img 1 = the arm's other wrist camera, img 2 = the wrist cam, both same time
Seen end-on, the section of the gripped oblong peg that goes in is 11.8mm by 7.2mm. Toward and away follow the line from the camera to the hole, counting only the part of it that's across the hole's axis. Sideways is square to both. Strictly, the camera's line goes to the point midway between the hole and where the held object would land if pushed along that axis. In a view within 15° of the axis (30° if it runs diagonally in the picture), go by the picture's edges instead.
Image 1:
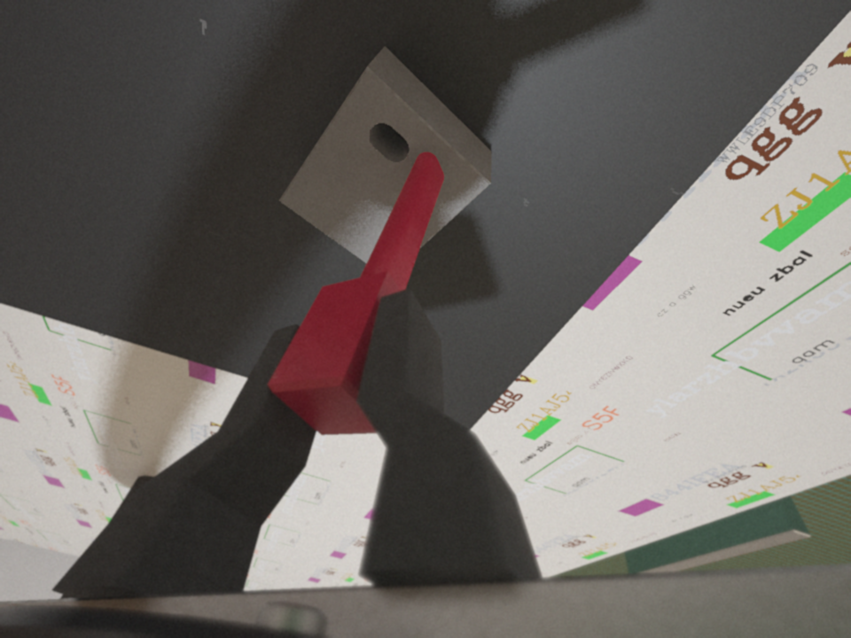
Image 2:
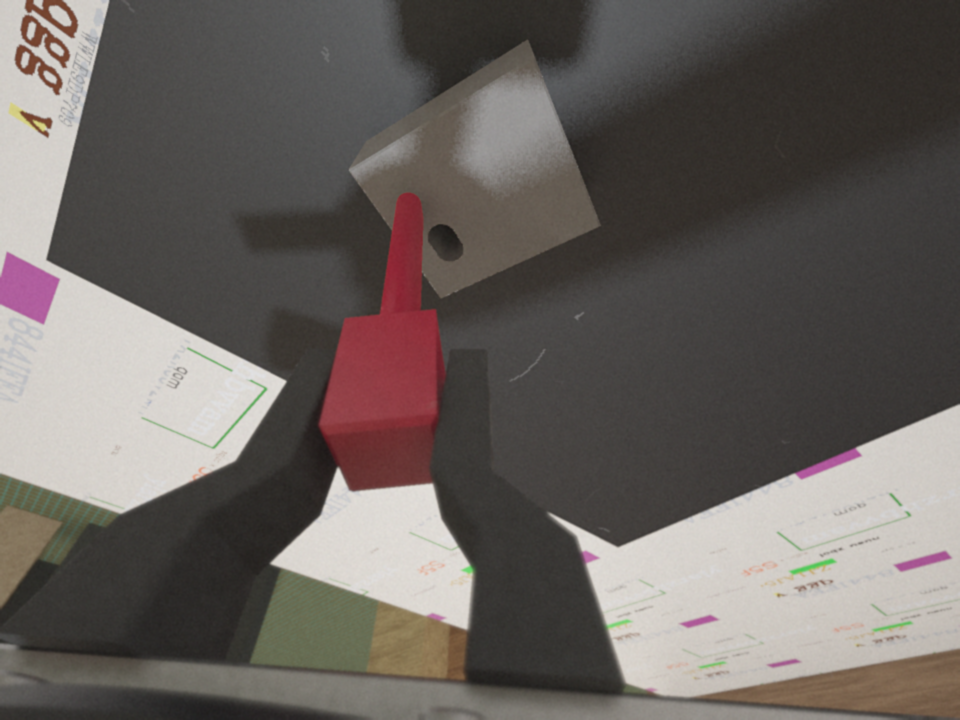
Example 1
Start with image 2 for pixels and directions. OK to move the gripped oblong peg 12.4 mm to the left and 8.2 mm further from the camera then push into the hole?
Not yet. That move goes the wrong way. Tilt the gripped oblong peg's rear end 4.9° to the left and 2.2° further from the camera, pivoting on its tip. Roll it 24.8° anticlockwise, as seen from its rear end. Shift the gripped oblong peg 12.4 mm to the right and 8.2 mm further from the camera. Then push it straight in.
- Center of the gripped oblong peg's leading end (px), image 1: (430, 169)
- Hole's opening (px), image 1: (389, 143)
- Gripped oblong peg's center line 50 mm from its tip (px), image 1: (388, 270)
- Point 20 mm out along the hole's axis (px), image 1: (375, 171)
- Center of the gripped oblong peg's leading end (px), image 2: (410, 212)
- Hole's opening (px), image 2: (445, 243)
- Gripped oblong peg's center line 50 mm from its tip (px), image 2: (401, 311)
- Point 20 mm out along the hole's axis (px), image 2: (440, 278)
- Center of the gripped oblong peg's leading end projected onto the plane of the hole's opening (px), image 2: (411, 209)
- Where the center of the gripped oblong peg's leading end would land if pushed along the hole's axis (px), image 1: (431, 167)
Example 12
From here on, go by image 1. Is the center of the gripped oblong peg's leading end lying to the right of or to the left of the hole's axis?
Right
